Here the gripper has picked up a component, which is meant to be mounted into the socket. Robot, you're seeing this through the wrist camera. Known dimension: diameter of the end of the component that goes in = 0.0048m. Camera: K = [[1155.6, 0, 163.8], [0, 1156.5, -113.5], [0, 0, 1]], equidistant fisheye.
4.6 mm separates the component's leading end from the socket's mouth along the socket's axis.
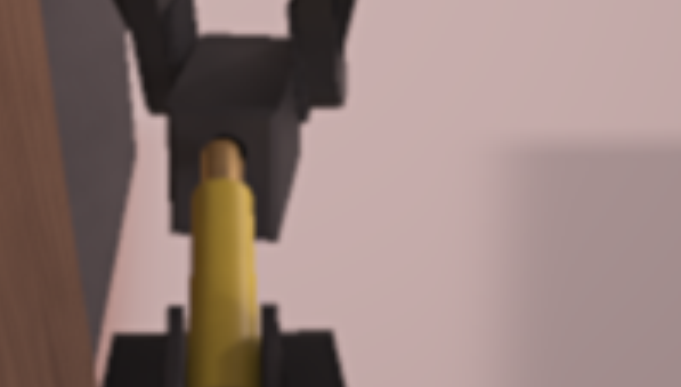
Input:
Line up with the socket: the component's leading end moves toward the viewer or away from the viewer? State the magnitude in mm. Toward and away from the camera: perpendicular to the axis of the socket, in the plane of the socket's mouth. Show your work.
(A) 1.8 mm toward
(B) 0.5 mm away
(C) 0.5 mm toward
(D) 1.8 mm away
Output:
Tip at (221, 155), socket at (226, 153)
Gap along the axis ≈ 4.6 mm
Pushed straight in, it lands at (227, 140)
Its miss has a component of 12.4 px toward the viewer
Scale that way ≈ 6.75 px/mm
Offset = 12.4 / 6.75 = 1.8 mm
Answer: D
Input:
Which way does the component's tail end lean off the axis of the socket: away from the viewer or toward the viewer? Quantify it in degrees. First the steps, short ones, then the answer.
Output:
If it were straight, the component would be seen about 29° from end-on
It's seen about 26° from end-on
Its tail end leans 29 - 26 = 3° toward the viewer, so its tip points away from the viewer
Answer: 3 degrees toward
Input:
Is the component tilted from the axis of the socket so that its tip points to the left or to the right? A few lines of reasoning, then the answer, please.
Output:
Tip at (221, 155)
30 mm back along its center line: (222, 282)
If it were straight, that would be at (169, 283)
The difference has a component of 48.5 px to the right
At about 9.69 px/mm, that's 48.5 / 9.69 = 5.0 mm
Its tail end leans asin(5.0 / 30) = 10° that way, so its tip points to the left
Answer: Left
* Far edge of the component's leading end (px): (215, 171)
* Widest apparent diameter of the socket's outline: 39 px
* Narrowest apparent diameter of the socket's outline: 34 px
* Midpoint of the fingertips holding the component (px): (223, 365)
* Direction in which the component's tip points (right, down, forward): [0.04, -0.22, 0.97]
